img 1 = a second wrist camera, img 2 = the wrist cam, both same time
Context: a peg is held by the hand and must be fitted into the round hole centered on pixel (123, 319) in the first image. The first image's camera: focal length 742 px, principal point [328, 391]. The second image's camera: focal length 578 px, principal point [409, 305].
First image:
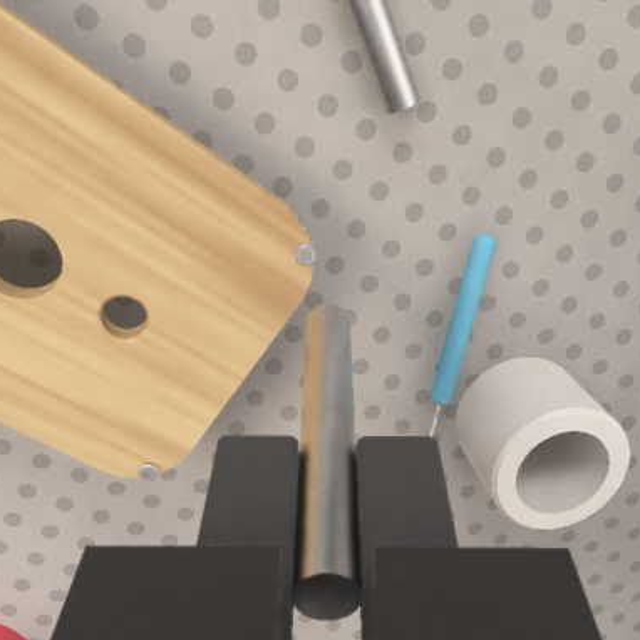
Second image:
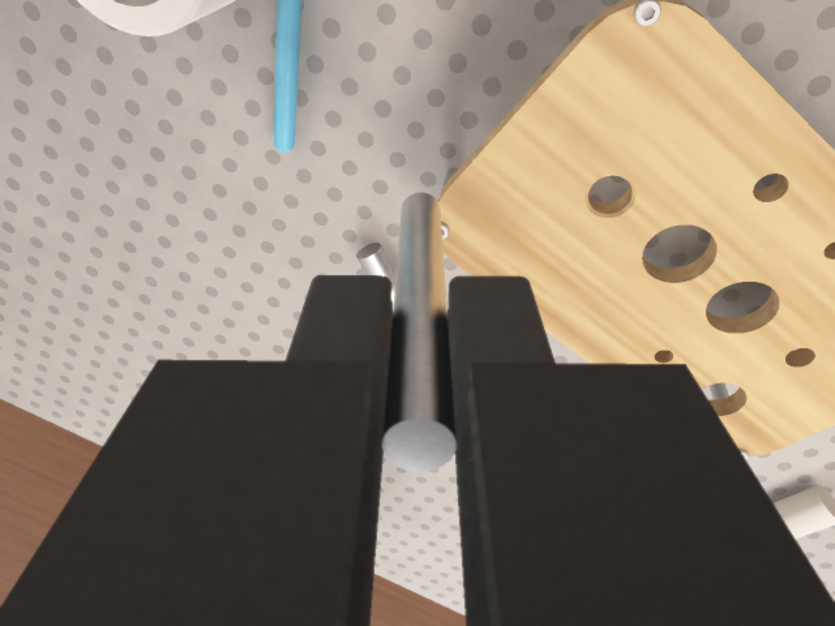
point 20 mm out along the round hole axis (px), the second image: [619, 243]
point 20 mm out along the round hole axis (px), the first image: [114, 359]
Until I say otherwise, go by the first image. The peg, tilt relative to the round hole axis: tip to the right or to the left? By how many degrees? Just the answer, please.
right, 9°
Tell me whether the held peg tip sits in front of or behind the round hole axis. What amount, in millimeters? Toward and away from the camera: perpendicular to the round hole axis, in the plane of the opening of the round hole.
in front, 0.1 mm
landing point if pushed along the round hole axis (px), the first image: [320, 303]
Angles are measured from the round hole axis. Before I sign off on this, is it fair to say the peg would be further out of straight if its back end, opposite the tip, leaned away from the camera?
Yes
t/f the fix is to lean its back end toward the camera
true
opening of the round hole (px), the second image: [610, 196]
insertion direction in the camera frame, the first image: [-0.16, -0.46, 0.88]
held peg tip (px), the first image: [328, 322]
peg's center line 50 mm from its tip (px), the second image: [419, 343]
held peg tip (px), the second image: [420, 211]
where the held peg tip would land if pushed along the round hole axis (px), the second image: [428, 187]
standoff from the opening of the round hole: 11.4 mm
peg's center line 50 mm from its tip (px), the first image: [327, 486]
